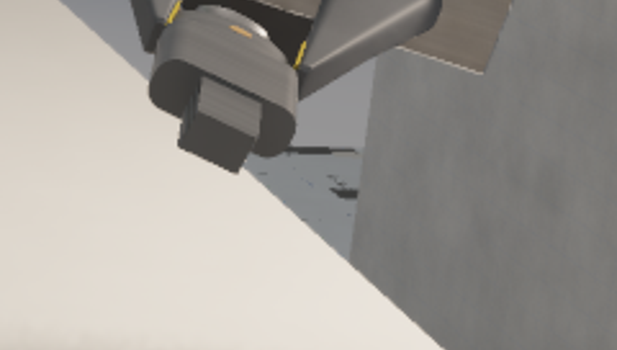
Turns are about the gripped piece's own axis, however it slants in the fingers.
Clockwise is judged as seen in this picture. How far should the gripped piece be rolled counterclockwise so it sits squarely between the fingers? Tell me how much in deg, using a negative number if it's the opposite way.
8.5
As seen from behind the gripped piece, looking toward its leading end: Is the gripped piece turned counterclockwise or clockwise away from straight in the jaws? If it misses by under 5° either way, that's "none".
counterclockwise
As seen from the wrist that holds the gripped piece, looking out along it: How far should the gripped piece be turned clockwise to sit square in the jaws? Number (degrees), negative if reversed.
8.5
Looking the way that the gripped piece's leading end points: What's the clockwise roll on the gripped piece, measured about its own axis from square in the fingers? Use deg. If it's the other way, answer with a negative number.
-8.5
